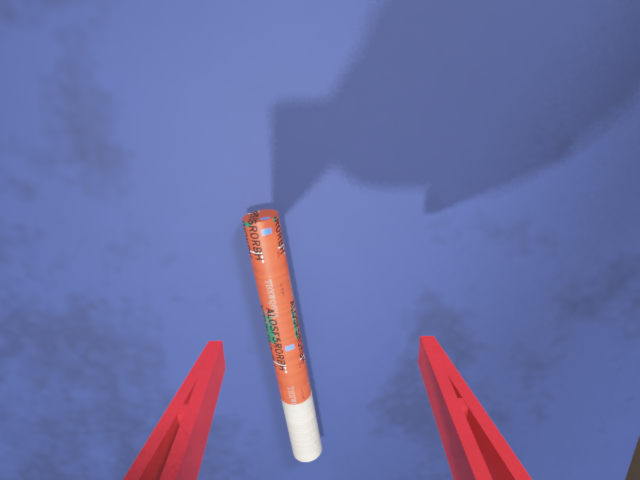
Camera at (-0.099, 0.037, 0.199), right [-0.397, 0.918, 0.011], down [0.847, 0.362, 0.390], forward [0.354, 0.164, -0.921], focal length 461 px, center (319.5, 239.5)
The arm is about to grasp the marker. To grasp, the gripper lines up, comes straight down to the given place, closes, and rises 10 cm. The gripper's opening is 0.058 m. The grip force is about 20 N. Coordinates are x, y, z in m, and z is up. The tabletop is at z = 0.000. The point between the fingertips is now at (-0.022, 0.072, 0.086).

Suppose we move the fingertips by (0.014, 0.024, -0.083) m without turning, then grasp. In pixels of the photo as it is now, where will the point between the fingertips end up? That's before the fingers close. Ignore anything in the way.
(352, 284)

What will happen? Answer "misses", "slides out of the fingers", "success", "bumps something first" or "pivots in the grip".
bumps something first

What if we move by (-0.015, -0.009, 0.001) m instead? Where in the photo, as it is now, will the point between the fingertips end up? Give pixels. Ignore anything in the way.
(315, 302)

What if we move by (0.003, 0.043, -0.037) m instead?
(418, 336)
